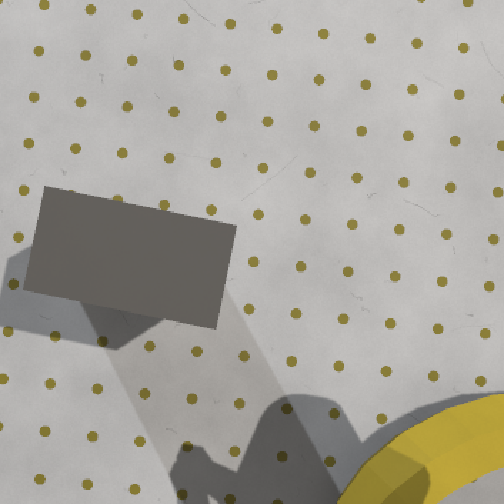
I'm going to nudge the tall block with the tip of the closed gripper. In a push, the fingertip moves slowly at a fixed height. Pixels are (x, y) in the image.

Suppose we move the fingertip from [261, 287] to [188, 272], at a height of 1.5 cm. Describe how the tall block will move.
It slides along with almost no turn.
